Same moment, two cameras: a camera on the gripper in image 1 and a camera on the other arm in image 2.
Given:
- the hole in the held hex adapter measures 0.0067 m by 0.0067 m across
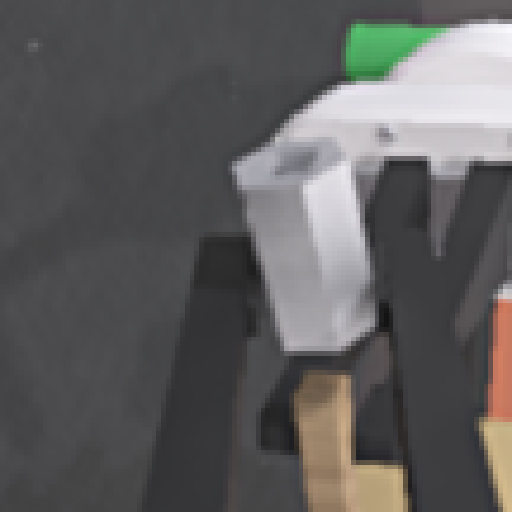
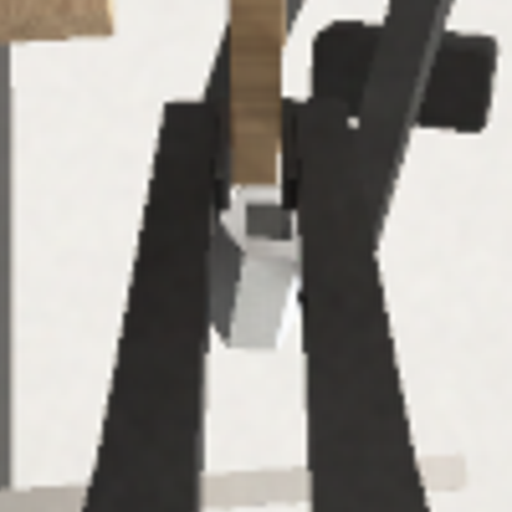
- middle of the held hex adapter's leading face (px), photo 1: (326, 322)
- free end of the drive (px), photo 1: (320, 385)
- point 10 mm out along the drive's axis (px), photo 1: (314, 328)
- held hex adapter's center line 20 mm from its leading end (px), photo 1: (295, 191)
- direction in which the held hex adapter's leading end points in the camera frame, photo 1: [0.19, 0.85, 0.49]
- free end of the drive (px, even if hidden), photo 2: (255, 172)
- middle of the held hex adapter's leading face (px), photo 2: (269, 220)
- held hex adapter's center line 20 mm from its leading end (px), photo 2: (253, 299)
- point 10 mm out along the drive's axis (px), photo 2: (255, 216)
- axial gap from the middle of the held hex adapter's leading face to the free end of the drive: 11.4 mm
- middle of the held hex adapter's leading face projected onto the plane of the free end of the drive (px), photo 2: (270, 170)
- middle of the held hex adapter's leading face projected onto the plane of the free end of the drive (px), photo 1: (333, 387)

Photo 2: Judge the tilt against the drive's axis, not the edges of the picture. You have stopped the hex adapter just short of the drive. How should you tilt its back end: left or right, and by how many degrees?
Right, 6.8°

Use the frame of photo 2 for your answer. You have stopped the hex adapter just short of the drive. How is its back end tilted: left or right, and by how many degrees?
Left, 6.8°

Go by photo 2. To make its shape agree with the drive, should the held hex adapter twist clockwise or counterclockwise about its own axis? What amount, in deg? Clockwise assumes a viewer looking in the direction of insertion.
counterclockwise, 1.2°

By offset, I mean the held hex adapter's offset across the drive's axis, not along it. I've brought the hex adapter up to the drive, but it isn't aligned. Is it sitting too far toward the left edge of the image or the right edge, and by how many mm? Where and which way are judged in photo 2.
The right edge, 1.9 mm

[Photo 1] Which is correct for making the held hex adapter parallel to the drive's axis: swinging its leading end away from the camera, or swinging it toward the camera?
away
